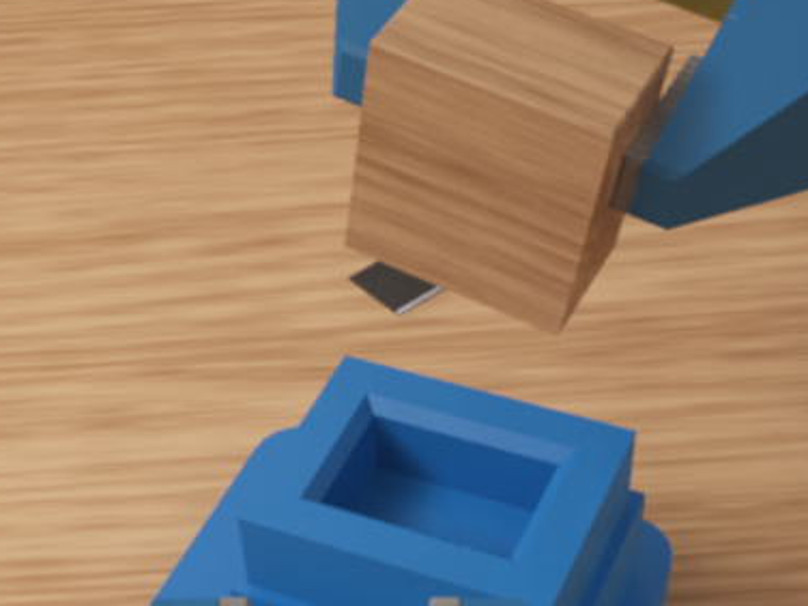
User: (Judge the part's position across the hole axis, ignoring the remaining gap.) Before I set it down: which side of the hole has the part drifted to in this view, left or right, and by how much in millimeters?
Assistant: Right, 5.6 millimeters
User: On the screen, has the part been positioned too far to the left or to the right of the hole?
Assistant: It has been positioned too far to the right.
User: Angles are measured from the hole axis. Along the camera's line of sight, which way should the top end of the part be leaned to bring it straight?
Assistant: Away from the camera
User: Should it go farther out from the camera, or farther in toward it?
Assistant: Farther out from the camera, 2.0 mm.
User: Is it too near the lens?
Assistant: Yes
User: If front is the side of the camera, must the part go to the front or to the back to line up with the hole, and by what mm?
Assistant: To the back, 2.0 mm.
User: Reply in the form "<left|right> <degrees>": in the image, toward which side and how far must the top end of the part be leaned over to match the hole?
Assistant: left 8.9
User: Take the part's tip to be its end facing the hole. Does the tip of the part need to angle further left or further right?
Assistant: Further right
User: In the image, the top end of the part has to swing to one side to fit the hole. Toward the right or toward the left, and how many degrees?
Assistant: Toward the left, 8.9°
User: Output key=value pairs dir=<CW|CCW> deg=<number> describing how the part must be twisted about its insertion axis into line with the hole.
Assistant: dir=CCW deg=2.6
